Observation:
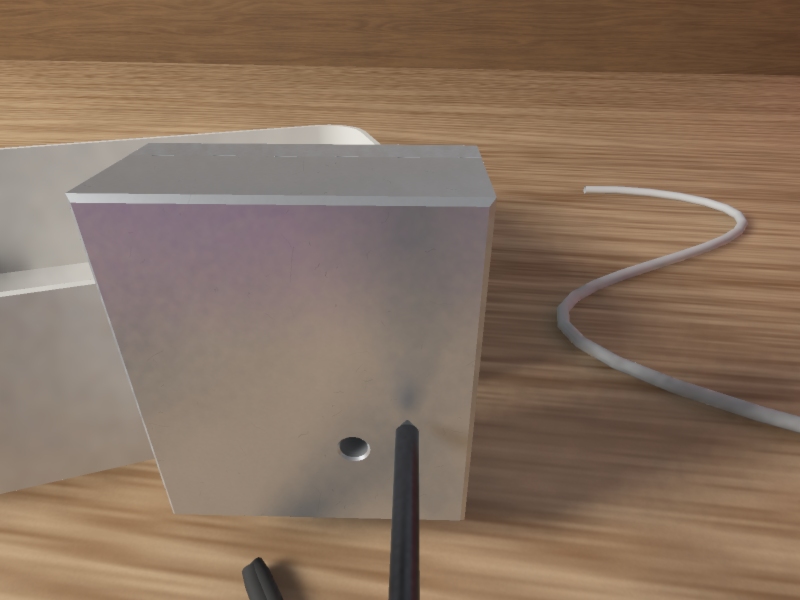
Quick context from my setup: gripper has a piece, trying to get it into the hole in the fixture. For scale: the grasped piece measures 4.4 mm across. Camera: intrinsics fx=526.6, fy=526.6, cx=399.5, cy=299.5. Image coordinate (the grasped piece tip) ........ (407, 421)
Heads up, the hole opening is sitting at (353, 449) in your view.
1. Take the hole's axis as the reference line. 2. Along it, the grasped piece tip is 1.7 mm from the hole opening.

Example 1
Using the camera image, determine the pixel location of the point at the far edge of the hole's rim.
(353, 459)
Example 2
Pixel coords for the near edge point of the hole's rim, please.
(353, 438)
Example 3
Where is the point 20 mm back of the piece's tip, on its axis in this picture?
(405, 517)
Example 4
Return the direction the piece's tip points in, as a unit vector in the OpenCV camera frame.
[0.03, -0.56, 0.83]
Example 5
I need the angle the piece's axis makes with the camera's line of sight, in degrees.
47
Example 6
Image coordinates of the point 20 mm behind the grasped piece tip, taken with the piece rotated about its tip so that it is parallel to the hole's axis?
(405, 513)
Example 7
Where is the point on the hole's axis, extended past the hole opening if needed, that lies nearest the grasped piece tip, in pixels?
(352, 455)
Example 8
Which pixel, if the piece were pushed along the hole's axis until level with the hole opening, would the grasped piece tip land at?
(407, 415)
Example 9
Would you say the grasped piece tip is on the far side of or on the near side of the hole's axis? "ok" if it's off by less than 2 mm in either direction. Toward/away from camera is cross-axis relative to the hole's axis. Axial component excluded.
near side
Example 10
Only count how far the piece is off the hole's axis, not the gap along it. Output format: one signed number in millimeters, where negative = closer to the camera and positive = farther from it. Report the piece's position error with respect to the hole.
-10
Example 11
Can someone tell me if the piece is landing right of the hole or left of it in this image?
It's landing right of it.
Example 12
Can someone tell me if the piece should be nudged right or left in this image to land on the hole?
It should be nudged left.
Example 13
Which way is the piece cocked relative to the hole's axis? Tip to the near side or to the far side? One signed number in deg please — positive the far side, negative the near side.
-3
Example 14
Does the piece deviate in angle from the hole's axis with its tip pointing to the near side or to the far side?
near side
